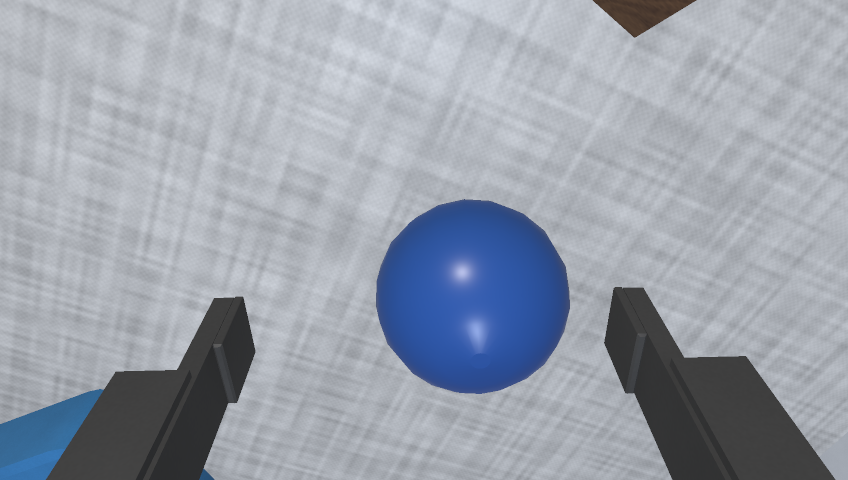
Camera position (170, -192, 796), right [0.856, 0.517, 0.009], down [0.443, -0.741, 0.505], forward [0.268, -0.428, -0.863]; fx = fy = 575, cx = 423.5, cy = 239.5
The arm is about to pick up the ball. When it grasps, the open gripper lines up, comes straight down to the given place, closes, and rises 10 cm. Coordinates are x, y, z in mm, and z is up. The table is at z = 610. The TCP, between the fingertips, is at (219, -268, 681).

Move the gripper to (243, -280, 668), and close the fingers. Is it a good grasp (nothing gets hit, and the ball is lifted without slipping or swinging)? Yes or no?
No
